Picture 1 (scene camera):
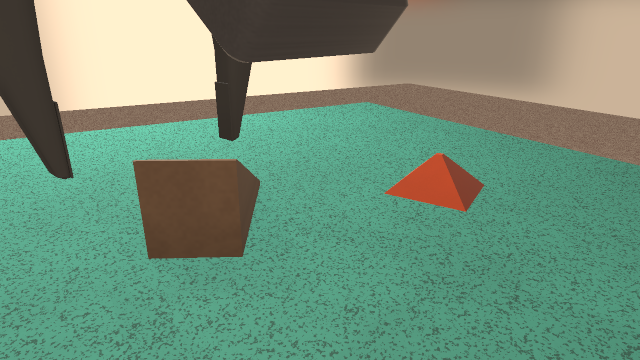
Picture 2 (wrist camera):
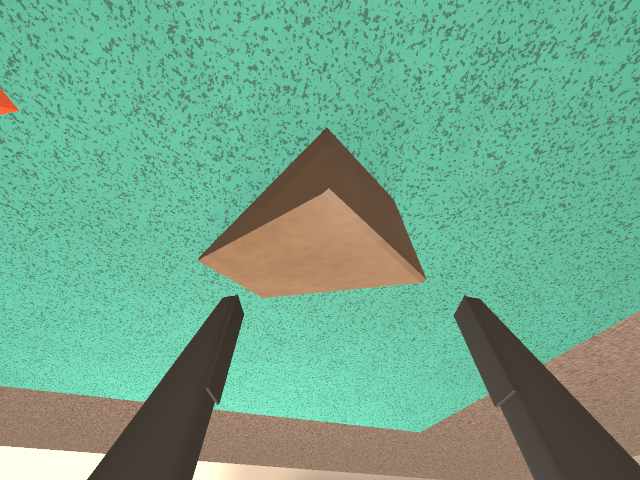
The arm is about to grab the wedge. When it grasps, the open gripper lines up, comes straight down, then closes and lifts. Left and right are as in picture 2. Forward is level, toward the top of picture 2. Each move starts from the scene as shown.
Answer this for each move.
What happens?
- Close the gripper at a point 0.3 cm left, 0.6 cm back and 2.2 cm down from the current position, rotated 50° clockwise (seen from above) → A finger hits the wedge on the way in.
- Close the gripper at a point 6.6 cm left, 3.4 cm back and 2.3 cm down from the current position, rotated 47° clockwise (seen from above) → The fingers miss it, and close on air.
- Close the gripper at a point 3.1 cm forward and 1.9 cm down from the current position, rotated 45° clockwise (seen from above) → It's held firmly, and lifts cleanly.
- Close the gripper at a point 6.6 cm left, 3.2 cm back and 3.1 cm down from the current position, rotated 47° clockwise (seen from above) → The fingers miss it, and close on air.
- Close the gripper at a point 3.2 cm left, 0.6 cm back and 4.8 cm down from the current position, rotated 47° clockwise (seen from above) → A finger hits the table on the way in.
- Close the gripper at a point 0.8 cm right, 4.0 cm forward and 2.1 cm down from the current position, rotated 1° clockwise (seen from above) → It slips out as the fingers close.
